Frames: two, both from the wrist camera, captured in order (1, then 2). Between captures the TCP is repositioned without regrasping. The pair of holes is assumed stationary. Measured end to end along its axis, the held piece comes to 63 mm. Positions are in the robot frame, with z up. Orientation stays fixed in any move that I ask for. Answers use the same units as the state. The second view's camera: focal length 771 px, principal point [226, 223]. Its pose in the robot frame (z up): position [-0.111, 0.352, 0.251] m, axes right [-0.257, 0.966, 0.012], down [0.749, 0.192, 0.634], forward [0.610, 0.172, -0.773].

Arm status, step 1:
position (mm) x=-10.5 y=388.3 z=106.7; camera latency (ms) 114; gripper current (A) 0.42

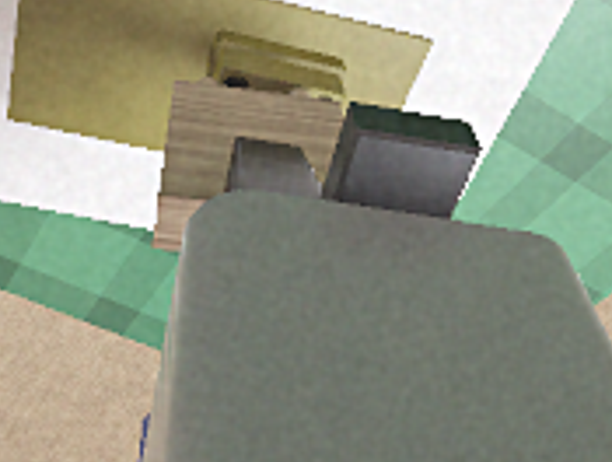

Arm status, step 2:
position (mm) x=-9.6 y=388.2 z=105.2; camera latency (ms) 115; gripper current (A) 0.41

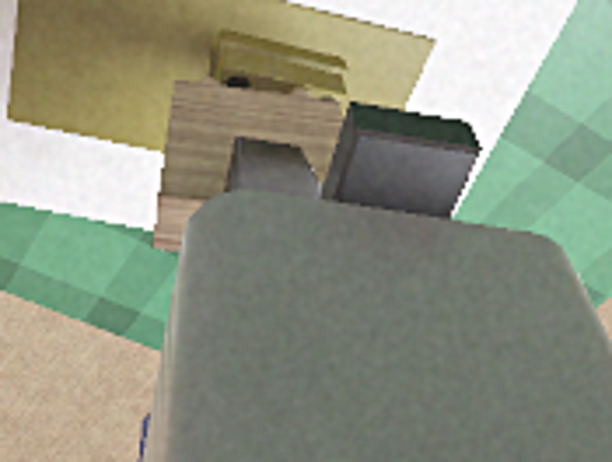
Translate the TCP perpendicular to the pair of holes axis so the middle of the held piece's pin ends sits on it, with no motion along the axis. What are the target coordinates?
x=-9.9 y=396.5 z=105.2
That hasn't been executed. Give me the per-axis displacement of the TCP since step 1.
x=0.9 y=-0.1 z=-1.5
